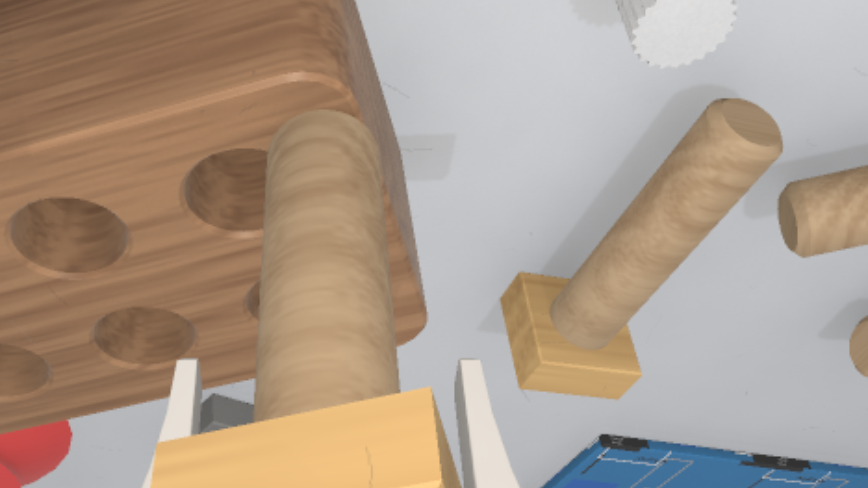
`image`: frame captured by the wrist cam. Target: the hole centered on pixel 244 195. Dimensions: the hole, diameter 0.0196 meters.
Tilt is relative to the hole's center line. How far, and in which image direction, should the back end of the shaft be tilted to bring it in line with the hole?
4° to the right
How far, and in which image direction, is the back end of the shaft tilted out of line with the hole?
4° to the left
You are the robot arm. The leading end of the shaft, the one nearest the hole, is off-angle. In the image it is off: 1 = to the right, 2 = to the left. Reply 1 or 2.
1
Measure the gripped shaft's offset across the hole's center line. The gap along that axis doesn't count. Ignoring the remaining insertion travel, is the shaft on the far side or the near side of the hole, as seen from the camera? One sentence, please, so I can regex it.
It is on the near side.
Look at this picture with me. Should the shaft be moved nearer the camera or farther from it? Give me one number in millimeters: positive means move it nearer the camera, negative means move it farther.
-10 mm
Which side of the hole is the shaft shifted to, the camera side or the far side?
The camera side, 10 mm.
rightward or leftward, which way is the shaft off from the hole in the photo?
rightward
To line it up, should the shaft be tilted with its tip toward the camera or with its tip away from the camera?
Tilt it 13° with its tip toward the camera.
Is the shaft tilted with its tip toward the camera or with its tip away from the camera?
It's tilted 13° with its tip away from the camera.
